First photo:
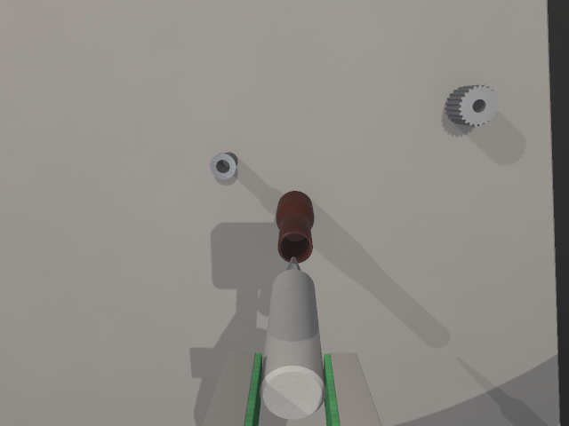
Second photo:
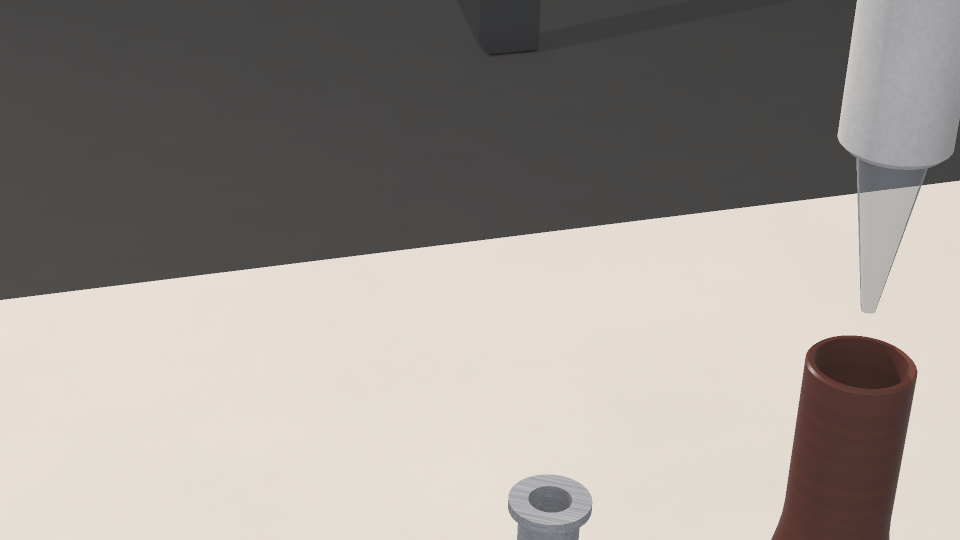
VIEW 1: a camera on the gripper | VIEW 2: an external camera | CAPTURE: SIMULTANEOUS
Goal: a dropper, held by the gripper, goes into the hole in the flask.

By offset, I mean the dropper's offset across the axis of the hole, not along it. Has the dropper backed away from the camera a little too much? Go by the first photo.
Yes

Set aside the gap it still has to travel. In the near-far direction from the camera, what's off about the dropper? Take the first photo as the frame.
It's too far from the camera.

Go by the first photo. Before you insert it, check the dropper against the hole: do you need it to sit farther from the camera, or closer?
Closer

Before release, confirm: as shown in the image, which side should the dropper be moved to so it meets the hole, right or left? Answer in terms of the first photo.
Right

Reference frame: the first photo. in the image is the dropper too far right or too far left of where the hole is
too far left
